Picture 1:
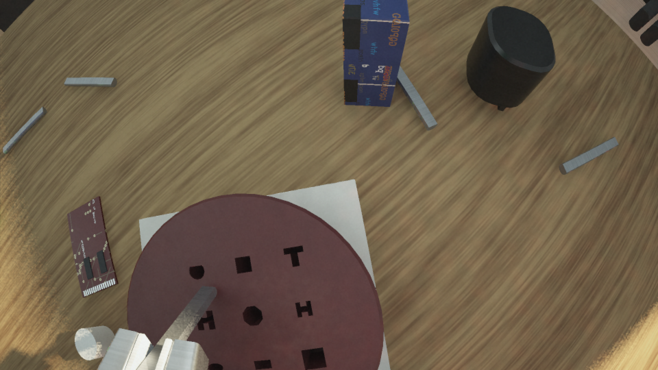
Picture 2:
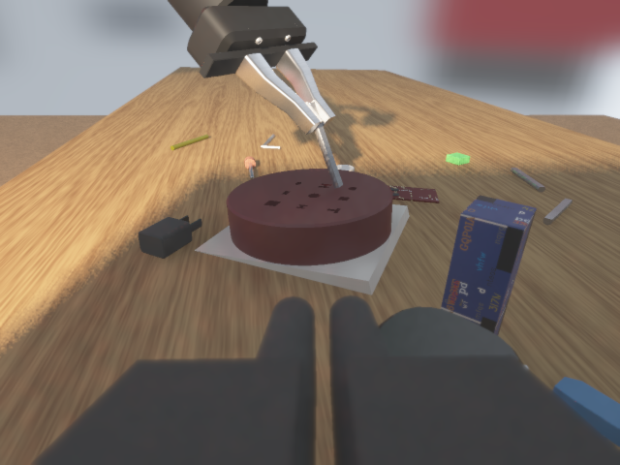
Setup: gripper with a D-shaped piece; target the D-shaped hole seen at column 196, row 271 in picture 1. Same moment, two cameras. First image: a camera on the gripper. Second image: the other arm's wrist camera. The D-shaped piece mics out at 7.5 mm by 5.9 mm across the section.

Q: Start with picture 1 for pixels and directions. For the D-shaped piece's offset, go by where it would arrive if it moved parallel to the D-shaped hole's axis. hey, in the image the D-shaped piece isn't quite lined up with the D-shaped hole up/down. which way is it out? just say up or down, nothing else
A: down

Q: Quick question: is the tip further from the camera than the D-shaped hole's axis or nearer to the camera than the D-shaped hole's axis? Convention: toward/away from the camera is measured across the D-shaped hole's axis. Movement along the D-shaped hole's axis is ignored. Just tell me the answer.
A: nearer

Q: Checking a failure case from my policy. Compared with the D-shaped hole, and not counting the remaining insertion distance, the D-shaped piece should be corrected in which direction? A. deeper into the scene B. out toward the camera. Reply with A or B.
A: A

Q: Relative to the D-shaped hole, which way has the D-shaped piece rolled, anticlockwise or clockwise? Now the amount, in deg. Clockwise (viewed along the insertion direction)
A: clockwise, 11°

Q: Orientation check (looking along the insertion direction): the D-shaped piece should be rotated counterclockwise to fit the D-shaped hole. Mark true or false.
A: True
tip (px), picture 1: (209, 290)
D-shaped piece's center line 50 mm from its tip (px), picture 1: (161, 356)
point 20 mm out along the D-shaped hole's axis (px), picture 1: (176, 273)
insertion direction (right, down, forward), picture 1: [0.04, 0.20, 0.98]
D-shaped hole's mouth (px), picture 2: (353, 188)
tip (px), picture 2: (339, 186)
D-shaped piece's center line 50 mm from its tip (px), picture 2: (316, 123)
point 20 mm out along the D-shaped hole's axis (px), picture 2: (353, 163)
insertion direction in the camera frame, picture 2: [0.04, 0.90, 0.43]
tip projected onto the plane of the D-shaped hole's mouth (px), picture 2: (339, 189)
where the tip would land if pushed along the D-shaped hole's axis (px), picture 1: (211, 290)

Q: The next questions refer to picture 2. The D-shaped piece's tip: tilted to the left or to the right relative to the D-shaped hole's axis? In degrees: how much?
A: right, 19°

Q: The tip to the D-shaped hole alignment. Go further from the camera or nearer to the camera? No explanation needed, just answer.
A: further

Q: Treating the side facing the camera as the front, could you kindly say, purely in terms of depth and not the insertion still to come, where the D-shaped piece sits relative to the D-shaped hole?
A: In front of it
